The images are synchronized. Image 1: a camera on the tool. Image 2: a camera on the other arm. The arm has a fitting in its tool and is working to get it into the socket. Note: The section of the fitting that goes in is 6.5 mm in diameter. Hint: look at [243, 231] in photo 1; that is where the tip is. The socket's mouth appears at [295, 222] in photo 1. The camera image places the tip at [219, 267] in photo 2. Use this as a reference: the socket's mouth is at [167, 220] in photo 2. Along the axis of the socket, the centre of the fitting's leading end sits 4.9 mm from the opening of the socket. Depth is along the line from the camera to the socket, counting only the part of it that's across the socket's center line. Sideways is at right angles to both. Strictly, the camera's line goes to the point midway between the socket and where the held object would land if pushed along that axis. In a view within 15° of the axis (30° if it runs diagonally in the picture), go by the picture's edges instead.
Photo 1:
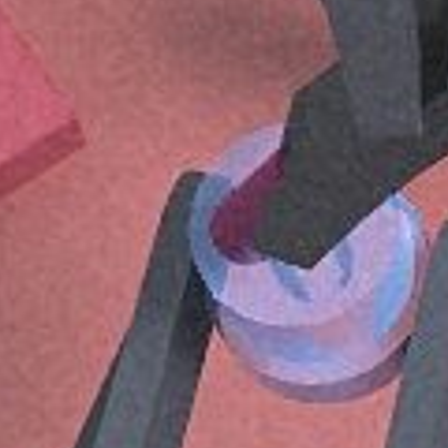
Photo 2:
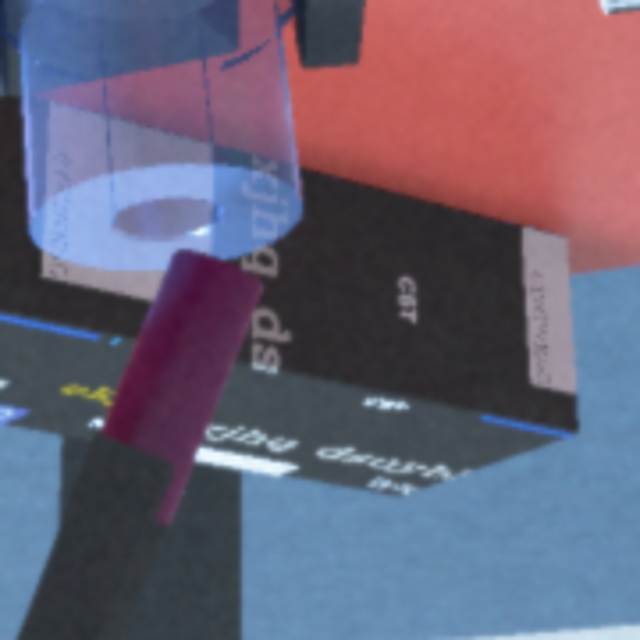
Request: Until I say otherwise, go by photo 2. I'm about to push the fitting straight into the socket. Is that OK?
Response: Not yet. Swing the fitting's rear end 27.1° to the right and 9.0° toward the viewer, pivoting on its tip. Shift the fitting 3.2 mm to the left and 2.8 mm away from the viewer. Then slide it straight in.
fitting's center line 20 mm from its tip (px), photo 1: [329, 157]
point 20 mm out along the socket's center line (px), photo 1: [262, 153]
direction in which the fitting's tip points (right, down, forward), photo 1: [-0.49, 0.37, 0.79]
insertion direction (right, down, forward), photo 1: [-0.01, 0.37, 0.93]
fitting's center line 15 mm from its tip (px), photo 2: [133, 480]
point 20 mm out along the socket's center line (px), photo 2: [191, 507]
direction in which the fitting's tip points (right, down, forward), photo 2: [0.37, -0.88, 0.31]
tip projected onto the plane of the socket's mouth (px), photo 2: [212, 200]
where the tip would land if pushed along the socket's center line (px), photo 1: [251, 246]
